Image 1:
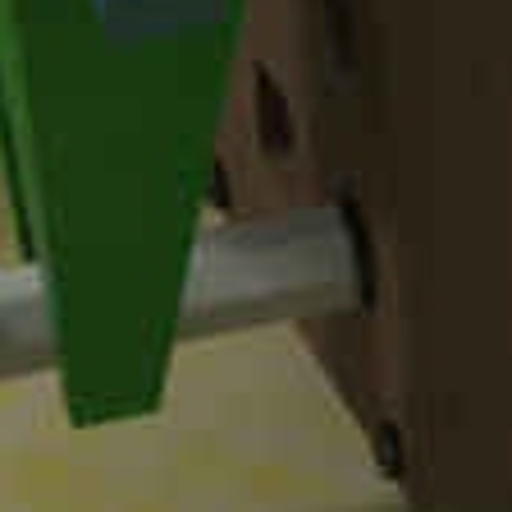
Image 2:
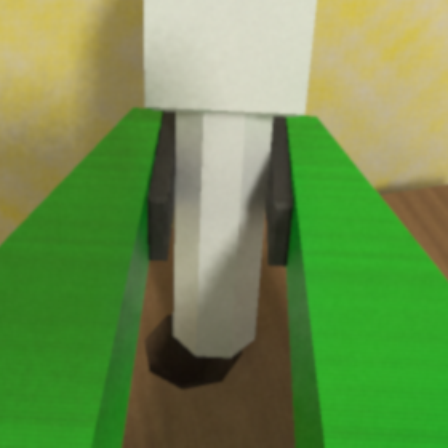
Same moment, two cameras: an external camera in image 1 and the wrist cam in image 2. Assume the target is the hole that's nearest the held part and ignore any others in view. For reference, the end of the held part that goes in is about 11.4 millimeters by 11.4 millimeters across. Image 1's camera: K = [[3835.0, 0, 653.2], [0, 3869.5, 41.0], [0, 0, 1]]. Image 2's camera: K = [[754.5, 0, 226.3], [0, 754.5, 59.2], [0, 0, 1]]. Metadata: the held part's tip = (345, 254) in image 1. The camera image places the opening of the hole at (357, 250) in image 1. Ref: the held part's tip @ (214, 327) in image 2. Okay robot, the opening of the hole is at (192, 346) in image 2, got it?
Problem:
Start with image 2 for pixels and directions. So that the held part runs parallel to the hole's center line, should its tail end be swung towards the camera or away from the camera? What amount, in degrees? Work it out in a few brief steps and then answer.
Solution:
Leading end at (214, 327)
30 mm back along its center line: (222, 156)
If it were straight, that would be at (211, 157)
The difference has a component of 1.6 px away from the camera
At about 4.73 px/mm, that's 1.6 / 4.73 = 0.3 mm
Its tail end leans asin(0.3 / 30) = 1° that way, so its leading end points towards the camera
Final answer: 1° towards
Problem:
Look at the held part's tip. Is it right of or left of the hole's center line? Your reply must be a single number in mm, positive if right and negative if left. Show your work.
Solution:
Leading end at (214, 327), hole at (192, 346)
Gap along the axis ≈ 0.4 mm
Pushed straight in, it lands at (214, 329)
Its miss has a component of 22.1 px right
Scale that way ≈ 7.02 px/mm
Offset = 22.1 / 7.02 = 3.1 mm
Final answer: 3.1
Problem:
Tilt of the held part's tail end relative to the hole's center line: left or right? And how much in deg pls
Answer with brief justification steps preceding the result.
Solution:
Leading end at (214, 327)
30 mm back along its center line: (222, 156)
If it were straight, that would be at (211, 157)
The difference has a component of 11.2 px right
At about 7.98 px/mm, that's 11.2 / 7.98 = 1.4 mm
Its tail end leans asin(1.4 / 30) = 3° that way, so its leading end points left
Final answer: 3° right
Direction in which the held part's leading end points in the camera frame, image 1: [0.94, -0.18, 0.28]
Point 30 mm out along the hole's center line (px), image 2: (186, 175)
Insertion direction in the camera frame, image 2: [0.00, 0.88, 0.48]
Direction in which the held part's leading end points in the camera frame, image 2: [-0.04, 0.88, 0.47]
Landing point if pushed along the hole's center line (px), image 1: (348, 253)
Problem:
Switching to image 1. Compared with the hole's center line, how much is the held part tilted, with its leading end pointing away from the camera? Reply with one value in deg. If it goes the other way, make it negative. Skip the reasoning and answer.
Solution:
-2
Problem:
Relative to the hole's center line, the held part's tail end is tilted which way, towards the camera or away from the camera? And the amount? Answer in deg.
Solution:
2° away
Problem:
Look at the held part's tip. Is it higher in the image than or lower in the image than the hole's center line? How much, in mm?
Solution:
0.2 mm lower
